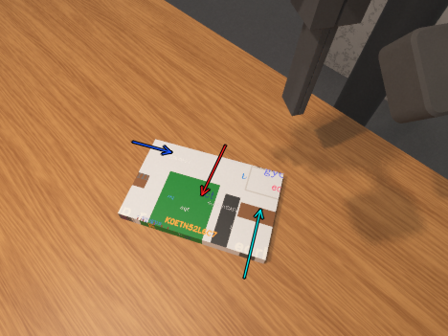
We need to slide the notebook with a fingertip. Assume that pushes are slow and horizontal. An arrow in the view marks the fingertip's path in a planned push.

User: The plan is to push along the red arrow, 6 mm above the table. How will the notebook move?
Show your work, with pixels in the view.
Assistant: The push goes from (225, 145) to (202, 194).
In the view, it goes mostly down.
The center of mass is at (204, 195).
The push's line passes through the center of mass.
Pushing down, through the center of mass, slides it with almost no turn.
Answer: It slides along with almost no turn.
